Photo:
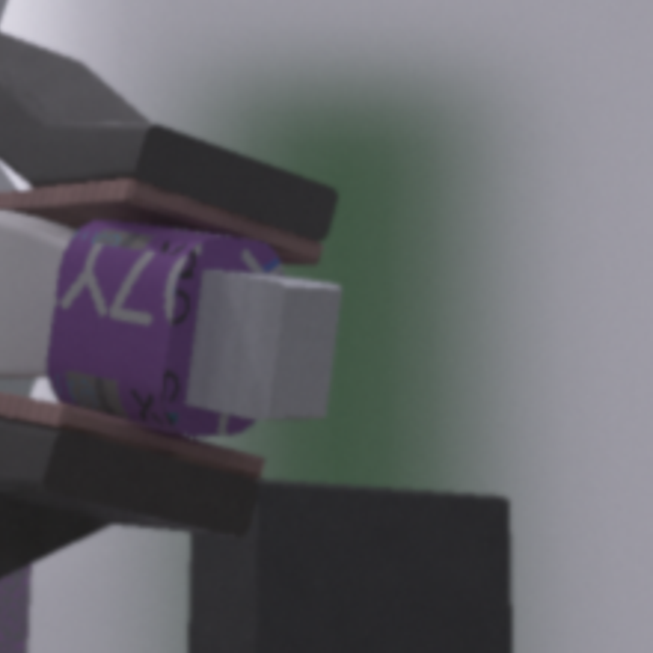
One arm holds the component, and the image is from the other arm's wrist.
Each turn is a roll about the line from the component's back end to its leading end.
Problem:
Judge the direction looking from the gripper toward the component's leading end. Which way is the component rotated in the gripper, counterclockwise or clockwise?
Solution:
clockwise
